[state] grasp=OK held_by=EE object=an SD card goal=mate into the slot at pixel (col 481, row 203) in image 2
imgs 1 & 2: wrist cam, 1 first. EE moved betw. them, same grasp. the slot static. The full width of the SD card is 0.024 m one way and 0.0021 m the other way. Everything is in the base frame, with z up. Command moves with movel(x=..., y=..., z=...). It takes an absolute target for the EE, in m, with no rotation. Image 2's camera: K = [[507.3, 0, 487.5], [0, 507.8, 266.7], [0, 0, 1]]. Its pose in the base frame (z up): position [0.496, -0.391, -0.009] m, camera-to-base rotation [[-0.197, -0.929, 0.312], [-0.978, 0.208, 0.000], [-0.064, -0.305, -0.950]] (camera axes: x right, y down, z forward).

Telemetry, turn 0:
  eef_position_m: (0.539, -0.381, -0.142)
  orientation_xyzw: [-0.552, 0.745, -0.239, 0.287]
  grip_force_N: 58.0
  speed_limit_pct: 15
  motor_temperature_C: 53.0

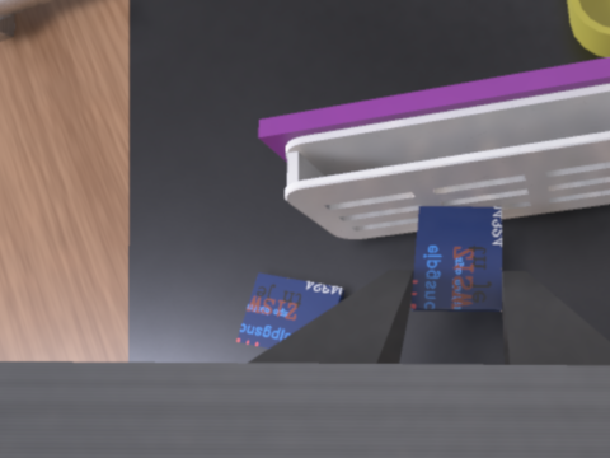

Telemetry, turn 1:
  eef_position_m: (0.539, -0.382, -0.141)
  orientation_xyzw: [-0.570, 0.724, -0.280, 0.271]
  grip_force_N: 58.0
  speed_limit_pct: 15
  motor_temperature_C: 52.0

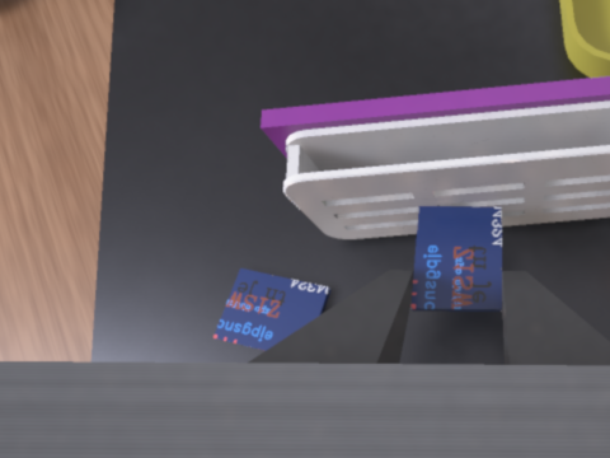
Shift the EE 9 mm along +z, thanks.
movel(x=0.539, y=-0.382, z=-0.132)
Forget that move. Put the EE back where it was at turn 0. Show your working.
Now at (0.539, -0.382, -0.141)
Move by (0.000, 0.001, -0.001)
x: 0.539 + 0.000 = 0.539
y: -0.382 + 0.001 = -0.381
z: -0.141 - 0.001 = -0.142
=> movel(x=0.539, y=-0.381, z=-0.142)
